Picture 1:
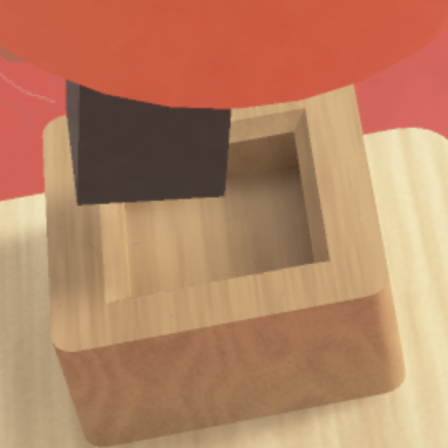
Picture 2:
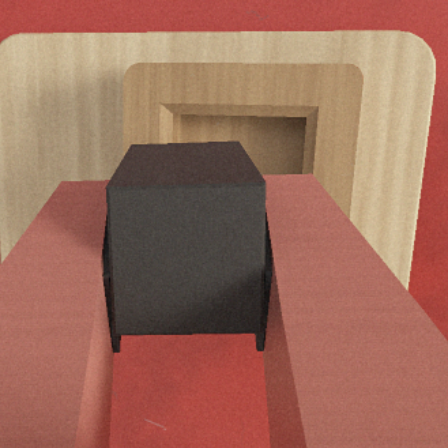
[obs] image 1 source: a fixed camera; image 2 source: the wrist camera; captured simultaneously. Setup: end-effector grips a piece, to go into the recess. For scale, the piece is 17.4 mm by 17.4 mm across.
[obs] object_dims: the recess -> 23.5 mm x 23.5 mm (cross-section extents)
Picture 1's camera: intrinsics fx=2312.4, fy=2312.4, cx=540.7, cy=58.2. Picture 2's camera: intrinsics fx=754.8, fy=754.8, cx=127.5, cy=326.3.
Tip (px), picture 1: (143, 152)
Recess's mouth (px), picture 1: (209, 201)
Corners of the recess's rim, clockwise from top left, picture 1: (111, 153), (291, 120), (312, 252), (121, 288)
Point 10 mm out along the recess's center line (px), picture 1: (195, 146)
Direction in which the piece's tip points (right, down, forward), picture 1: [-0.15, 0.74, 0.65]
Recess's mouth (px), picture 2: (233, 184)
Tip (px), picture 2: (185, 195)
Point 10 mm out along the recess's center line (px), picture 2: (223, 193)
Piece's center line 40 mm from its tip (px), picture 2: (186, 254)
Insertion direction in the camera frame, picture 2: [0.28, -0.32, 0.91]
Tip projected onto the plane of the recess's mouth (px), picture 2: (198, 186)
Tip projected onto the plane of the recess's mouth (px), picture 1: (160, 214)
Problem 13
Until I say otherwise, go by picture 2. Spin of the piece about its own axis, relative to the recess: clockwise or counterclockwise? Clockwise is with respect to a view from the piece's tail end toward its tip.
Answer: Counterclockwise
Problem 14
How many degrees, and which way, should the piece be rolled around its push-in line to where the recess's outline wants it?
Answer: 2° clockwise.
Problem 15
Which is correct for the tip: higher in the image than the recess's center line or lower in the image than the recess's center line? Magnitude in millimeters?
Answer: Lower, 1 mm
